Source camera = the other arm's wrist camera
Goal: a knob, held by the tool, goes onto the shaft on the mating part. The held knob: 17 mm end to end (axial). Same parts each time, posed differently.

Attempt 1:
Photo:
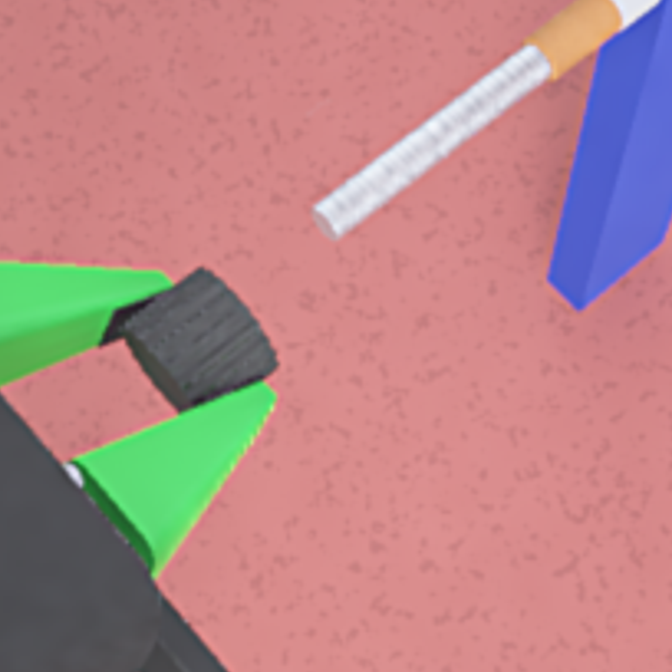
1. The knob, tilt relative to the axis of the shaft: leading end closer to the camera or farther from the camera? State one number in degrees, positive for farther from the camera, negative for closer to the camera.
0
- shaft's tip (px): (324, 224)
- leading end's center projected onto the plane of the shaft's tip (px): (338, 240)

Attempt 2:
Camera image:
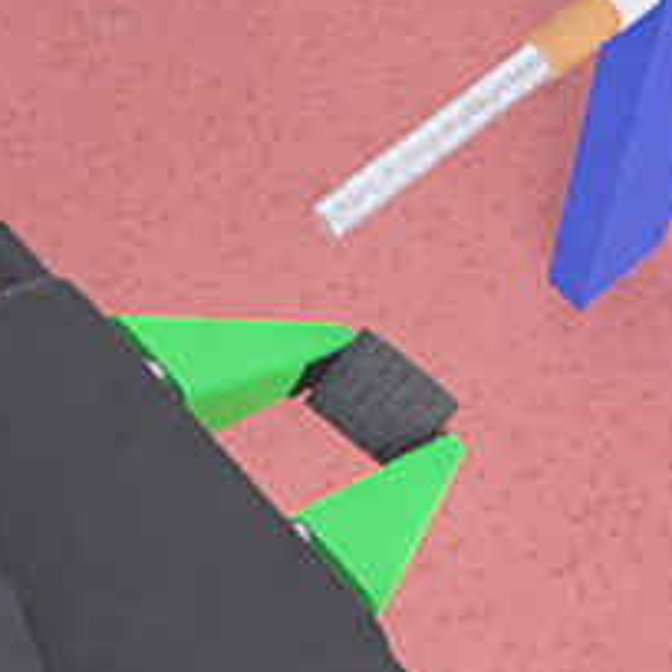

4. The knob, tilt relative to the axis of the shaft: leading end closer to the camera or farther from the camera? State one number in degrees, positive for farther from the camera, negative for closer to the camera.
-12
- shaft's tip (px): (324, 224)
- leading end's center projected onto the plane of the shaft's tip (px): (426, 355)

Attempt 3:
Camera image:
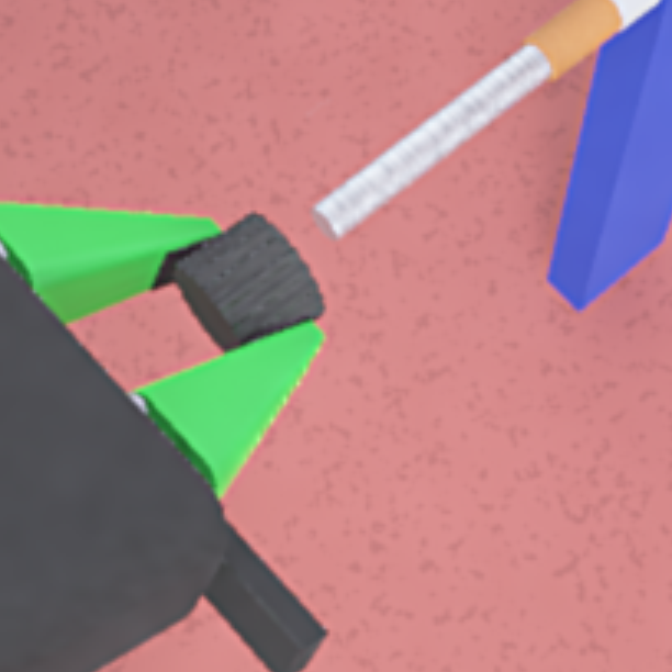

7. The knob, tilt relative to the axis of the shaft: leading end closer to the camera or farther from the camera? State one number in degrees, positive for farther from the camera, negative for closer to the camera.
0
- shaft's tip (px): (324, 224)
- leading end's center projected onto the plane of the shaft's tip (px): (325, 234)

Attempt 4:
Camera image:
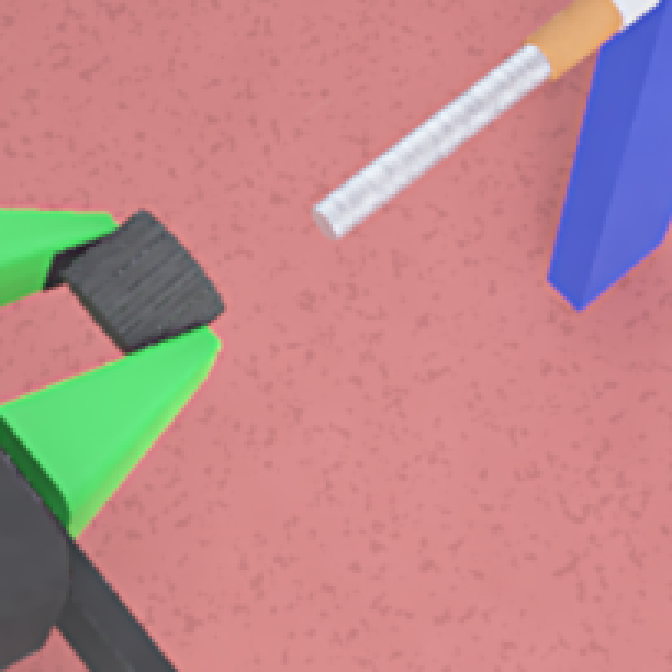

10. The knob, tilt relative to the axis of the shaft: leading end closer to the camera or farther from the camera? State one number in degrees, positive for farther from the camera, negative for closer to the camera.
-4
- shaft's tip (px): (324, 224)
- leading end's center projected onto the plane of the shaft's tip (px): (298, 173)

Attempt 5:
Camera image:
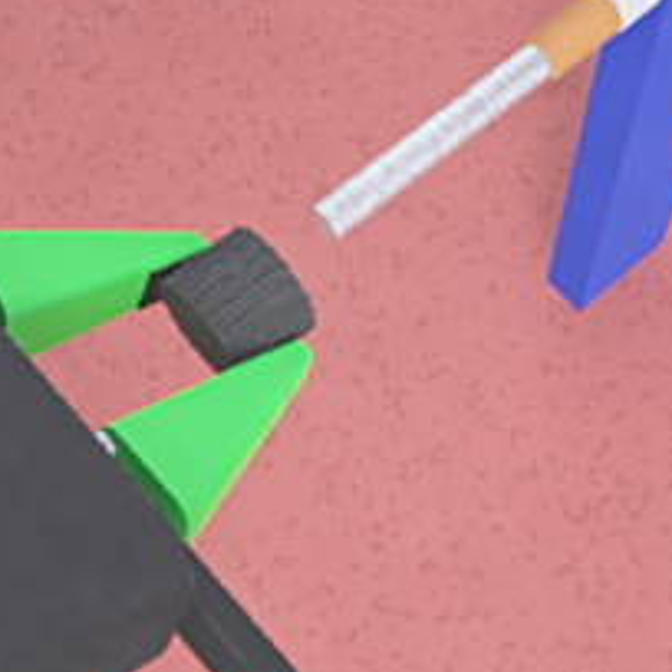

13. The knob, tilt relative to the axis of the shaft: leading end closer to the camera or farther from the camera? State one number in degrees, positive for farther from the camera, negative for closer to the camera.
1
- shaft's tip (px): (324, 224)
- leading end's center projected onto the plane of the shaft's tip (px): (332, 233)

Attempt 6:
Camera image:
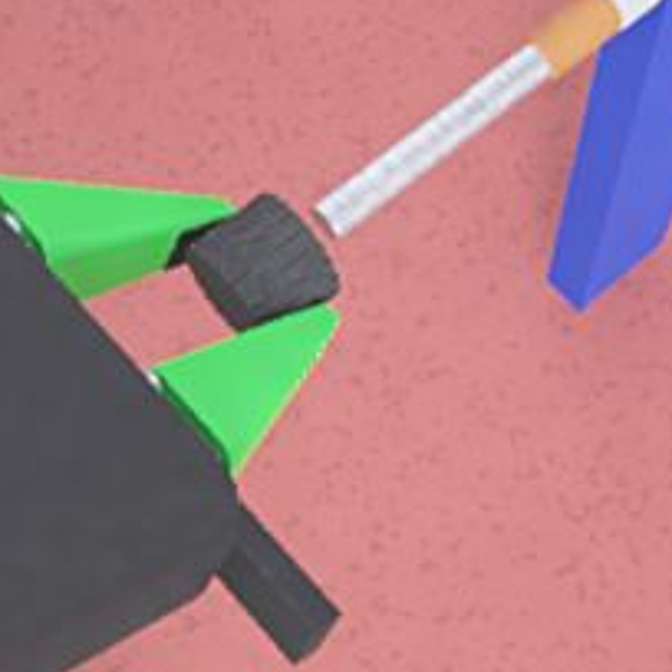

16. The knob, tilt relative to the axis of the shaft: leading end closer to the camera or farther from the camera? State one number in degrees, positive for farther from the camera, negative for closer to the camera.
0
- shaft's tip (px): (324, 224)
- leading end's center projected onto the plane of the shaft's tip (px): (324, 224)

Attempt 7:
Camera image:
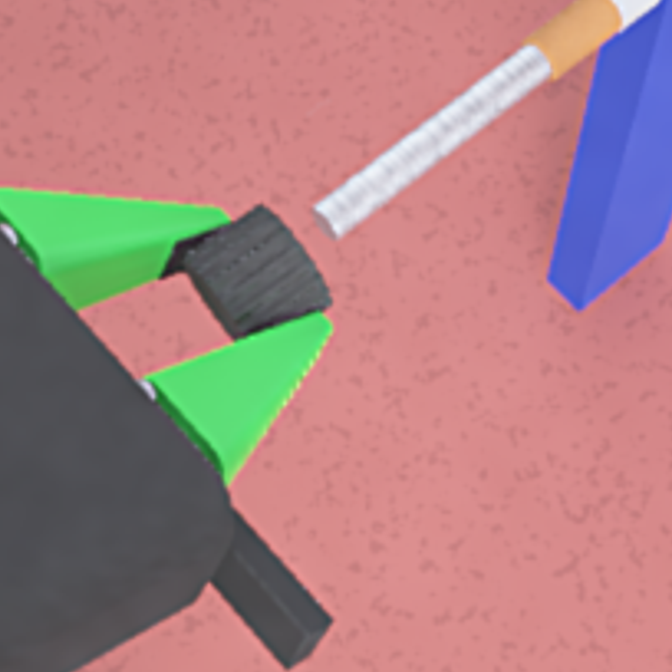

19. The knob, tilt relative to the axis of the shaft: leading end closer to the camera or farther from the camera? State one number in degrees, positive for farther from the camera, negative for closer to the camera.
-5
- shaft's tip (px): (324, 224)
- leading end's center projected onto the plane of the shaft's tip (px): (325, 232)

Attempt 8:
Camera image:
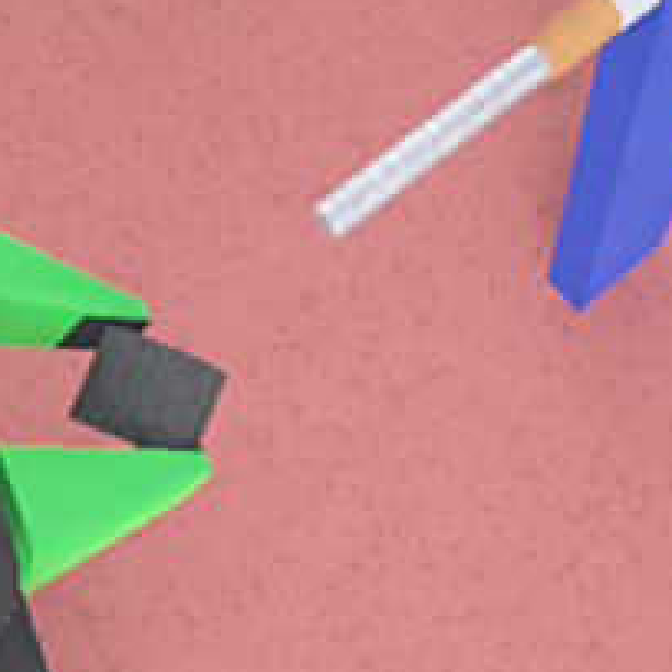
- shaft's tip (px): (324, 224)
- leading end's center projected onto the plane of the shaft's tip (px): (324, 229)
